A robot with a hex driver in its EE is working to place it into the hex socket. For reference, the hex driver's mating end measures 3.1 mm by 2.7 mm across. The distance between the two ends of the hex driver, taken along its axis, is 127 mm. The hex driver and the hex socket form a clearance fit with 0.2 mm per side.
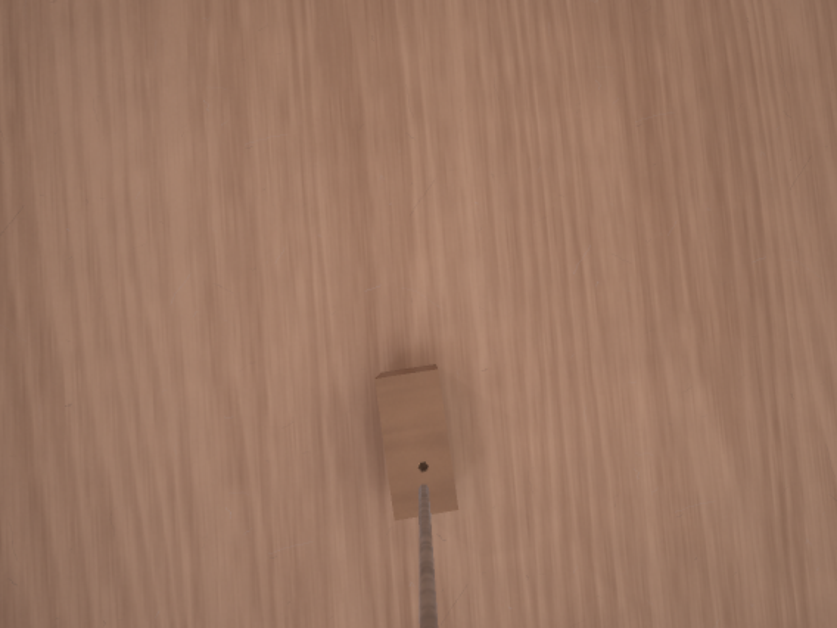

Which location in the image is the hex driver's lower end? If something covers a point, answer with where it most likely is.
[423, 488]

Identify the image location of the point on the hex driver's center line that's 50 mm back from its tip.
[427, 589]

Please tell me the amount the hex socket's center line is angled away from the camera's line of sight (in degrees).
16°

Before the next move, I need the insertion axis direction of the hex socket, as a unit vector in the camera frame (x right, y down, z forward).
[-0.05, 0.06, 1.00]

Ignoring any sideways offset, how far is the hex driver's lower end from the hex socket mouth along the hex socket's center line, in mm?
26 mm

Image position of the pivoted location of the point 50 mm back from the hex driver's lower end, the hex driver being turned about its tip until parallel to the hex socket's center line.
[424, 577]

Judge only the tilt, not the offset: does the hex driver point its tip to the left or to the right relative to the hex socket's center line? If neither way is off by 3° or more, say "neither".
neither

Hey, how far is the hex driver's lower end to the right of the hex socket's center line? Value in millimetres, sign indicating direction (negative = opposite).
0

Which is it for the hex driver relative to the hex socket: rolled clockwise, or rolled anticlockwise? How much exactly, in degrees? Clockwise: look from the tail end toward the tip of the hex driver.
Can't tell exactly from this view: somewhere between 20° clockwise and 19° anticlockwise. A closer look or another angle would help.

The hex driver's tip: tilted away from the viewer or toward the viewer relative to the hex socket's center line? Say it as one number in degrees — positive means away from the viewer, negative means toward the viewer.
-3

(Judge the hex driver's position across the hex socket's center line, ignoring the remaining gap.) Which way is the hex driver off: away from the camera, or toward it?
toward

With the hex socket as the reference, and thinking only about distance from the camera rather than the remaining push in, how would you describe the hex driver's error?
Closer to the camera than the target
